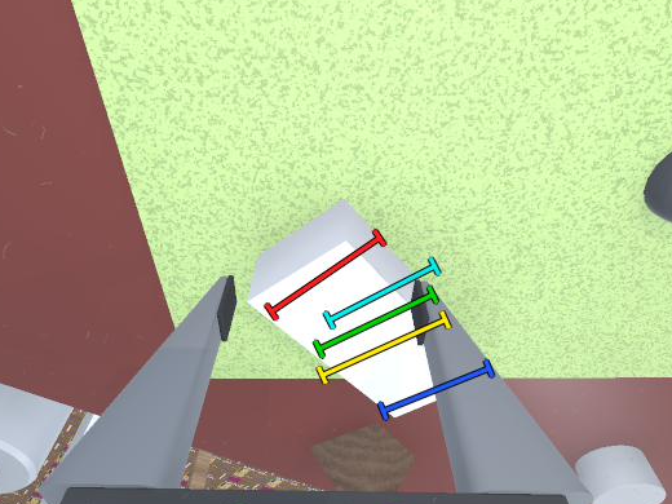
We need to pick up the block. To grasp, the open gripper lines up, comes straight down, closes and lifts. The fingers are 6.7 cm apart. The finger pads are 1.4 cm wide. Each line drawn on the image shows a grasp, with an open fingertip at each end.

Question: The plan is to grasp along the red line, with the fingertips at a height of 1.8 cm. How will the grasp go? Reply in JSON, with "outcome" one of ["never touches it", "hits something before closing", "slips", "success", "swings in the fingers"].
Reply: {"outcome": "success"}
